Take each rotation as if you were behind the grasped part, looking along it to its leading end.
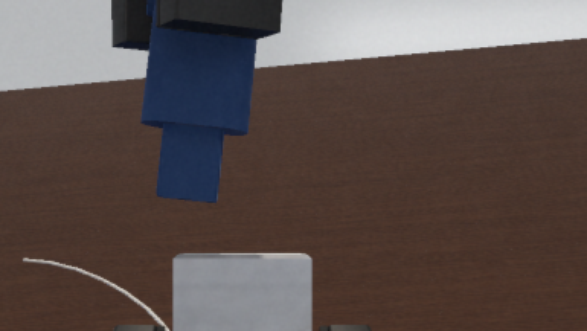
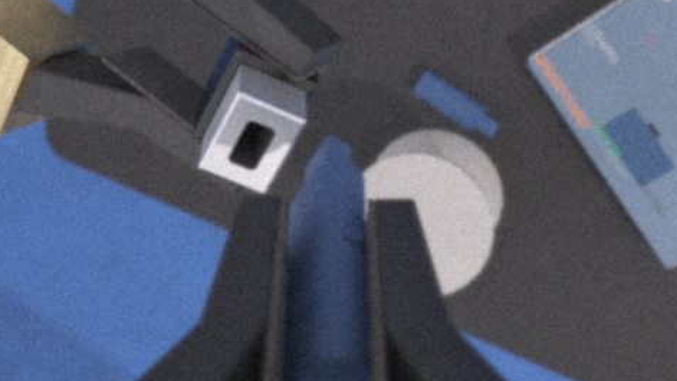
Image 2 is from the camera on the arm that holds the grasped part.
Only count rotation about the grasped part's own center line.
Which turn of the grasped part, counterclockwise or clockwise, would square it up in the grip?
Counterclockwise
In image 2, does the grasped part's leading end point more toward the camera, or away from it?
Away
